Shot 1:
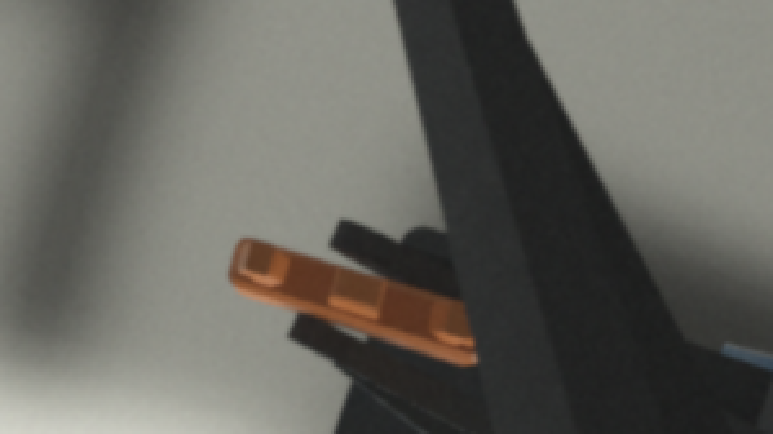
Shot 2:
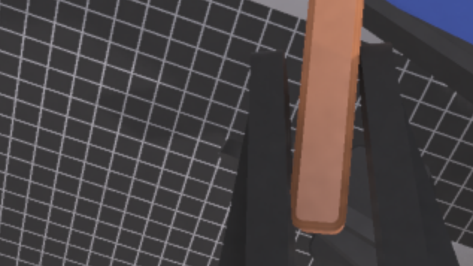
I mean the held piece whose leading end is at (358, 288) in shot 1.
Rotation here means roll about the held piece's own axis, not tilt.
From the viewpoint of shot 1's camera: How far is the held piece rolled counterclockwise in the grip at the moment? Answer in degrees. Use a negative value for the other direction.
9
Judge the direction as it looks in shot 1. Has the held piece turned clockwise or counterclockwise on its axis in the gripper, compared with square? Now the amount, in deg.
counterclockwise, 9°
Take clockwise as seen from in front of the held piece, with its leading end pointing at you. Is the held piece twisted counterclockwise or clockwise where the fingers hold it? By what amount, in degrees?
counterclockwise, 9°
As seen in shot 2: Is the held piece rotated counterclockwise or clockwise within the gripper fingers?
clockwise
